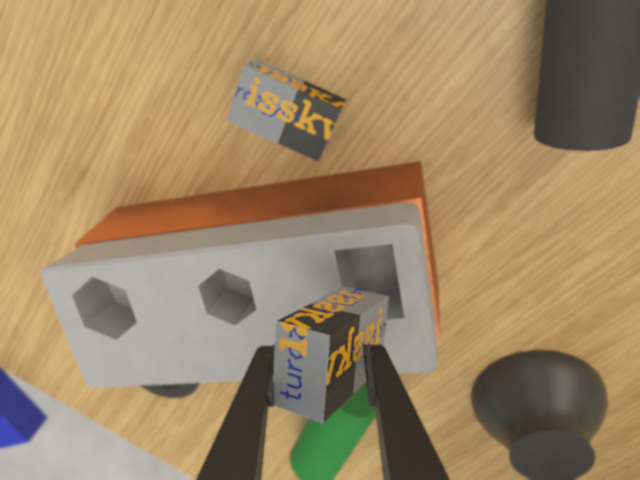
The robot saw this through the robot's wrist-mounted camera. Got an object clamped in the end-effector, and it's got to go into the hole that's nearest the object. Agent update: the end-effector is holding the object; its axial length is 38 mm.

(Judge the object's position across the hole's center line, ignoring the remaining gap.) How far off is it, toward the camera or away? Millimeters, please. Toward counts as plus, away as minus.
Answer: -7.4 mm

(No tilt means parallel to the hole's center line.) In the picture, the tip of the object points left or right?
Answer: right

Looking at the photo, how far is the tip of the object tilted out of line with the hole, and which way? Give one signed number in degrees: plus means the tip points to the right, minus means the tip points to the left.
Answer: 18°

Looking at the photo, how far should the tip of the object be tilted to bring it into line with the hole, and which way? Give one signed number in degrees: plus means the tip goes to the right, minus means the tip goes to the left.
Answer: -18°

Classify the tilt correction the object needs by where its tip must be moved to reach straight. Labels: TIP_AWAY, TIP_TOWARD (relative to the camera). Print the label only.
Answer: TIP_TOWARD

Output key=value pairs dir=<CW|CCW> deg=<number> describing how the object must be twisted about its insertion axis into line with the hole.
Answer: dir=CCW deg=12

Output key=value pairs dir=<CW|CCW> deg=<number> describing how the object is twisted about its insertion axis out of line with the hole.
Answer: dir=CW deg=12

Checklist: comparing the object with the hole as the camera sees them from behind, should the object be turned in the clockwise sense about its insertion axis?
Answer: No
